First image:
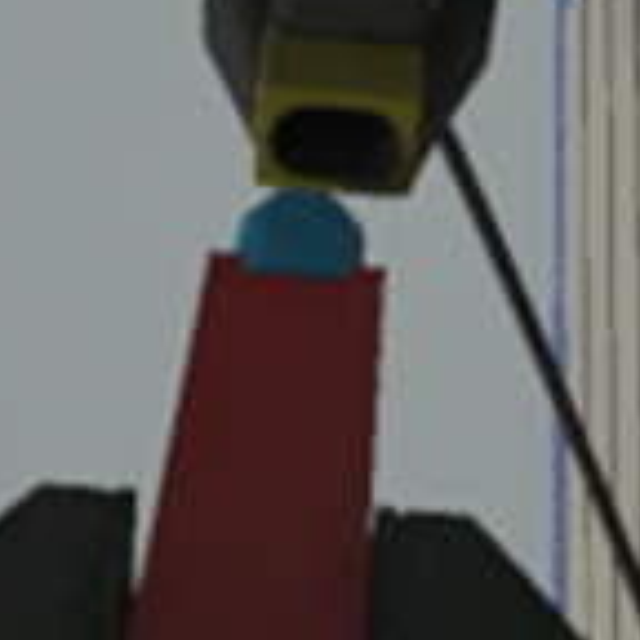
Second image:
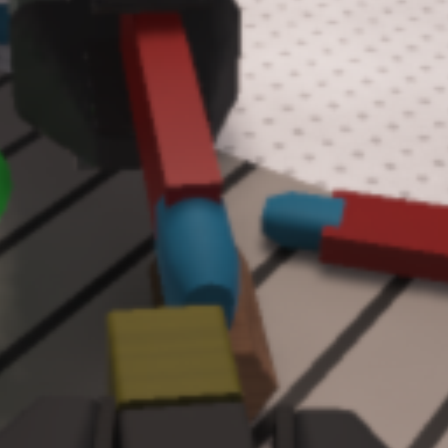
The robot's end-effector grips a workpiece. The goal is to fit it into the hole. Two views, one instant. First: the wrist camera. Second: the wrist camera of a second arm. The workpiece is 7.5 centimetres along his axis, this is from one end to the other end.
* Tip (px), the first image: (304, 213)
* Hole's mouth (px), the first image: (336, 145)
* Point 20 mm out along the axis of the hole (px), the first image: (328, 254)
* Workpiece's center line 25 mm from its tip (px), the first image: (285, 362)
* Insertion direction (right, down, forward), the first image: [0.05, -0.56, 0.83]
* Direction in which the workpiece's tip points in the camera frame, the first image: [0.08, -0.55, 0.83]
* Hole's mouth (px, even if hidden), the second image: (163, 365)
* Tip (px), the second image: (208, 313)
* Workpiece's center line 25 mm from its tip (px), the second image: (180, 182)
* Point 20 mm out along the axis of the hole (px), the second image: (144, 254)
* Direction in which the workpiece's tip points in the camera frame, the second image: [0.13, 0.58, -0.80]
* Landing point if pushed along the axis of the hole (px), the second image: (214, 343)
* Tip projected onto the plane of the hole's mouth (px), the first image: (307, 186)
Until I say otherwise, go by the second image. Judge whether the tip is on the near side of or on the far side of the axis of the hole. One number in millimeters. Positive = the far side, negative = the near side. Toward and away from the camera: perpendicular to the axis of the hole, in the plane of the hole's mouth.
-1.8
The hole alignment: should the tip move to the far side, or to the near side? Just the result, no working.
Far side
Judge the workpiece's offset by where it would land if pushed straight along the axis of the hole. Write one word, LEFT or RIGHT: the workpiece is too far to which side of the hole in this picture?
RIGHT
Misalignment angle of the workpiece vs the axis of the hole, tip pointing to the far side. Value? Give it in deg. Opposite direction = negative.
+1.4
